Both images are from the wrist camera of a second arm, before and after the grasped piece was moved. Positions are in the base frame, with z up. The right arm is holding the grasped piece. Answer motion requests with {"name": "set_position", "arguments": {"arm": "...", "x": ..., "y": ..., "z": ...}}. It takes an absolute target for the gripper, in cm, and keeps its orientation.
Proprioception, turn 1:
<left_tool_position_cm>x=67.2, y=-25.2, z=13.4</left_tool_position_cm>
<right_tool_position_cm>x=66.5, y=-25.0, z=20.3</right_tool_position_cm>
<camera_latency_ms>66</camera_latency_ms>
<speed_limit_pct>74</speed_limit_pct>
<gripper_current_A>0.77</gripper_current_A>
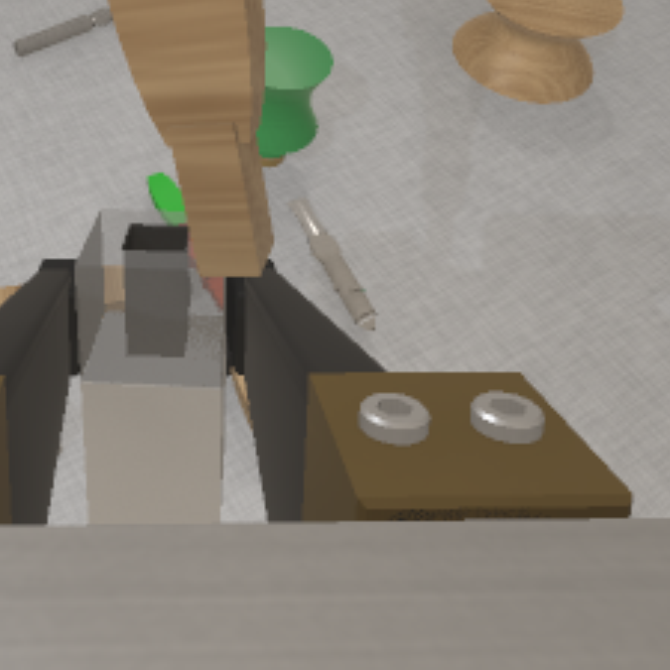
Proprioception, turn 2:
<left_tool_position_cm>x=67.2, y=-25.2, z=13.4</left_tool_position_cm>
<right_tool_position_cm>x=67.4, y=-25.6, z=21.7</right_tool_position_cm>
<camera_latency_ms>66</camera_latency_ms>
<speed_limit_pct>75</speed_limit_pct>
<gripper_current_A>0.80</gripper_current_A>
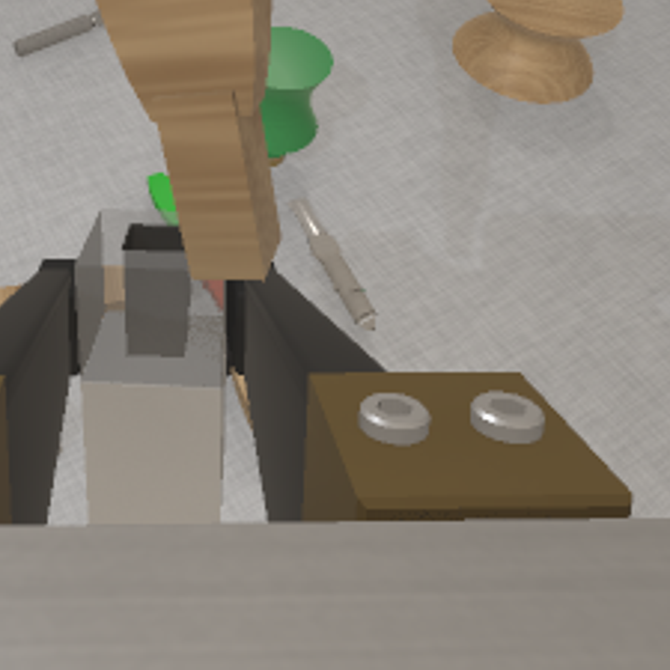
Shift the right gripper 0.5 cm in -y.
{"name": "set_position", "arguments": {"arm": "right", "x": 67.4, "y": -26.1, "z": 21.7}}
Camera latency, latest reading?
66 ms
